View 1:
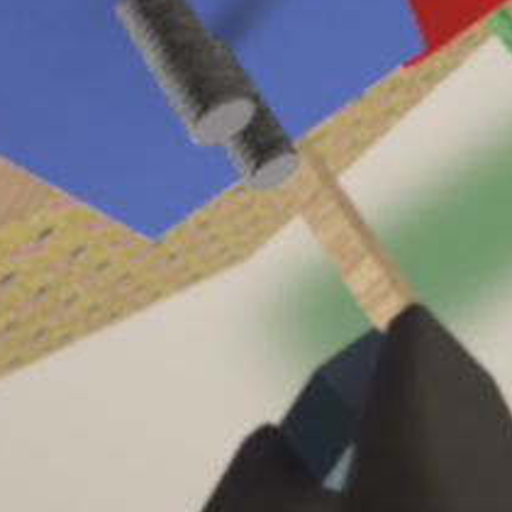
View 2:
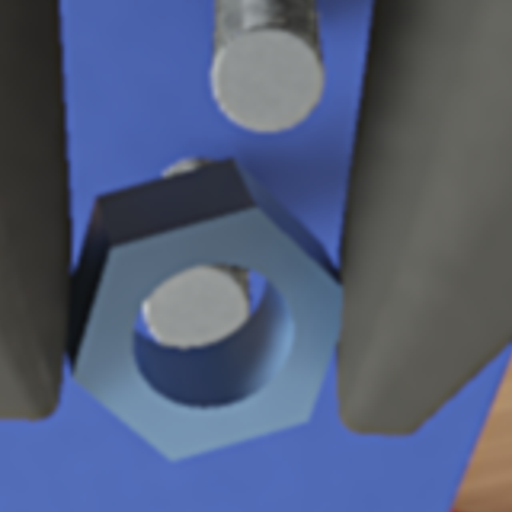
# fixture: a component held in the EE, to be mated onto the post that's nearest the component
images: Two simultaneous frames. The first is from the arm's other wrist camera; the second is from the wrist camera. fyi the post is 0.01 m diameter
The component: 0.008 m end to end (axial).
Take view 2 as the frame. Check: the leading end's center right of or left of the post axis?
left
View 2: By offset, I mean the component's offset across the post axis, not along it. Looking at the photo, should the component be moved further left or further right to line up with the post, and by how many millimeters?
Further right, 5.7 mm
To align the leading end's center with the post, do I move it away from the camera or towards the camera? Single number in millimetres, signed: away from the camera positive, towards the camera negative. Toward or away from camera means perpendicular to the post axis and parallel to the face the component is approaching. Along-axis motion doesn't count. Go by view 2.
-1.1
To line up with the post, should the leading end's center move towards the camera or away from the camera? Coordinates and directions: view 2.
towards
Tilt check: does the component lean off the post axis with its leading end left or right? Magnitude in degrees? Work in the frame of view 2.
left, 11 degrees
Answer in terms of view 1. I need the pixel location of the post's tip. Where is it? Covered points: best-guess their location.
[223, 123]
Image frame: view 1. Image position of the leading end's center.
[336, 380]
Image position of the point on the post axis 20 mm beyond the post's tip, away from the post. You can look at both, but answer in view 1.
[297, 241]
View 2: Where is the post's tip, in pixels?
[268, 80]
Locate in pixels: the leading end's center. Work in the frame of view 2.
[191, 279]
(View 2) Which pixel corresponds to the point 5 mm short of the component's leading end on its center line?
[203, 312]
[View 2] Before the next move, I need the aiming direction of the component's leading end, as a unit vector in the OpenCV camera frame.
[-0.18, -0.43, 0.89]
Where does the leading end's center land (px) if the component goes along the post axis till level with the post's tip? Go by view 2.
[201, 91]
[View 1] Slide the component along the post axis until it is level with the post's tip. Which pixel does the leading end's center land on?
[199, 151]
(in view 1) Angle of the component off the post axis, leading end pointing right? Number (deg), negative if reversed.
-10
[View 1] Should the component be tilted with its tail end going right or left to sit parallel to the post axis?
left
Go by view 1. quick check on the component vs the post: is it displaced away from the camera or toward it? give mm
away from the camera, 3.2 mm
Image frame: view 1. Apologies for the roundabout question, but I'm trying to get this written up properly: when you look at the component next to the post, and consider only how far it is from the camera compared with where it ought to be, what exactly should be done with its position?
Move it closer to the camera
